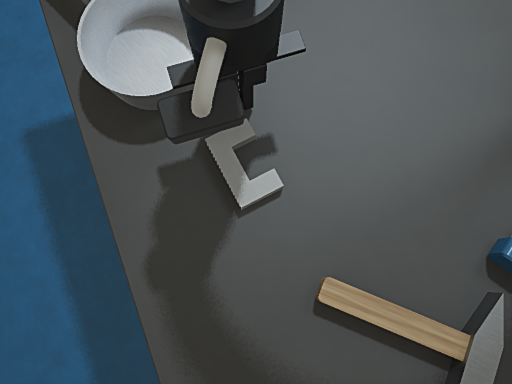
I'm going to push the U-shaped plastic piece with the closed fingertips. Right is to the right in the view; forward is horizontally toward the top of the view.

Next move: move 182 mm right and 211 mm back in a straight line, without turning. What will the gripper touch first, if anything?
The U-shaped plastic piece
